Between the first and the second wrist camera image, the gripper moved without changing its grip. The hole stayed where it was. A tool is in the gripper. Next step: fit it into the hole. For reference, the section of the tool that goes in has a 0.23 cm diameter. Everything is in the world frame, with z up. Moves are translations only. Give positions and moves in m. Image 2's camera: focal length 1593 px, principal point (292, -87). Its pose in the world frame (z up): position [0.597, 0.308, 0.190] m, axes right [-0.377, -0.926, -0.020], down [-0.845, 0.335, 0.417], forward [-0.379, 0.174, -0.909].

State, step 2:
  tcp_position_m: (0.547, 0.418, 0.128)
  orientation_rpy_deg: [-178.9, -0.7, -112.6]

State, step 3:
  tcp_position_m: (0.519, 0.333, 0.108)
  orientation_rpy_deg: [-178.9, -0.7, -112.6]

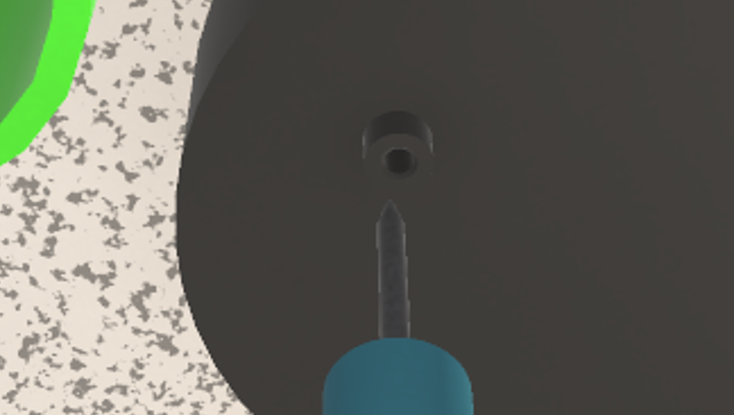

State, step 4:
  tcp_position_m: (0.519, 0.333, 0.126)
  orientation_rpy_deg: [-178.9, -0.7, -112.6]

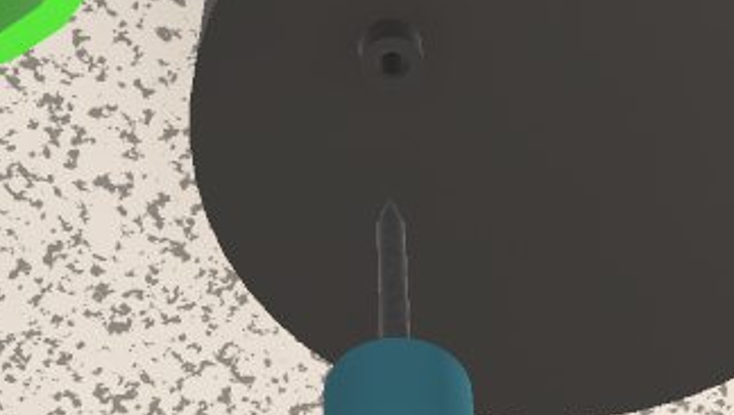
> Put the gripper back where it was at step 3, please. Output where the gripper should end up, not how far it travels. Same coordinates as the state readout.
(0.519, 0.333, 0.108)
